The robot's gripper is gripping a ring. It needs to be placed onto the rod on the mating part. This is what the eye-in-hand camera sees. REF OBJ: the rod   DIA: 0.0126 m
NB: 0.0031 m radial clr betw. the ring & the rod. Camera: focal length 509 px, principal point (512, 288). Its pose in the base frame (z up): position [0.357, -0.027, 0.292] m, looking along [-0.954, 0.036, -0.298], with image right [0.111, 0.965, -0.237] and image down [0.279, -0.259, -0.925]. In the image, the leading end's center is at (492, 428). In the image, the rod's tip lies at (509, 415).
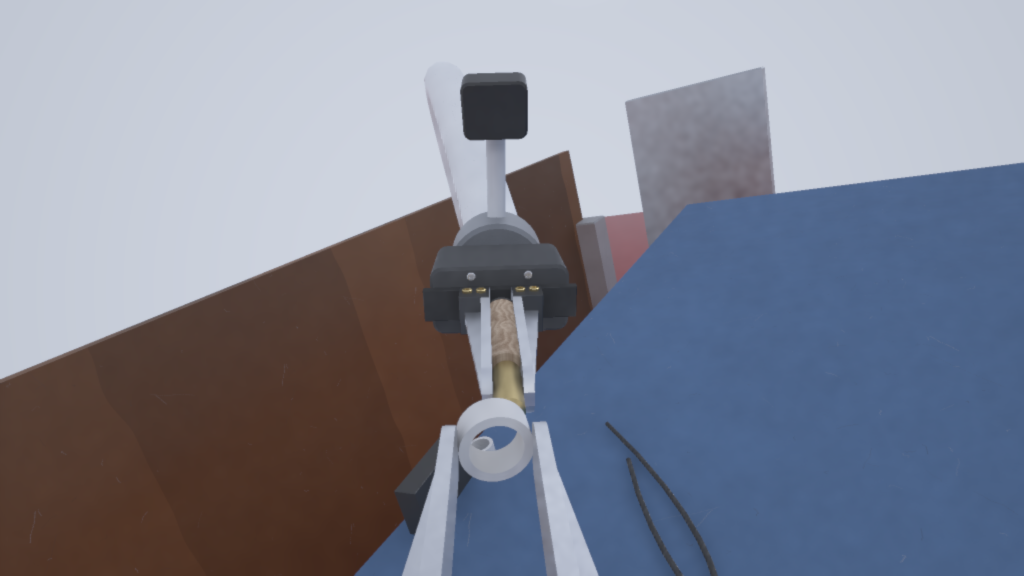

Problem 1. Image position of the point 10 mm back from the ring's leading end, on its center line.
(496, 446)
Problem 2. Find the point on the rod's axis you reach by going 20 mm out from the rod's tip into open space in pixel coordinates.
(512, 448)
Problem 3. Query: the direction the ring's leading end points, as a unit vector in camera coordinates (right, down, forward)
[-0.17, -0.33, 0.93]
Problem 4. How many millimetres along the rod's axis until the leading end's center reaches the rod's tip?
10 mm
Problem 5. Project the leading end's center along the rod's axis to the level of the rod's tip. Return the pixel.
(491, 412)
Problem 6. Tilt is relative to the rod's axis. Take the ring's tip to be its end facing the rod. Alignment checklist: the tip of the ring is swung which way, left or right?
left
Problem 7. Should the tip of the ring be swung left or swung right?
It should be swung right.
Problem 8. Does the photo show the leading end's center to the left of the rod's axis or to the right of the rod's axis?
left
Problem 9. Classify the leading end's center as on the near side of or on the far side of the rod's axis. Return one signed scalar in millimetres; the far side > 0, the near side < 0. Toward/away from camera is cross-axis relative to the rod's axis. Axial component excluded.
-2
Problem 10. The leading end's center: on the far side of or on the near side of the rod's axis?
near side
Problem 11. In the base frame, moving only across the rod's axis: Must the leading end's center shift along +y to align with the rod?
yes
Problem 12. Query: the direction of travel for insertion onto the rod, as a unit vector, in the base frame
[-1.00, 0.07, 0.04]
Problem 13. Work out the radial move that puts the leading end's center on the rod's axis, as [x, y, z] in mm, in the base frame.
[0.3, 6.3, -2.9]
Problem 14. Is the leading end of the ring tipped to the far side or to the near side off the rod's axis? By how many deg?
0°
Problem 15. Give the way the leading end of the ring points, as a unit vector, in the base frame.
[-1.00, -0.05, 0.07]
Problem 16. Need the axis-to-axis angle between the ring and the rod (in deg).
7
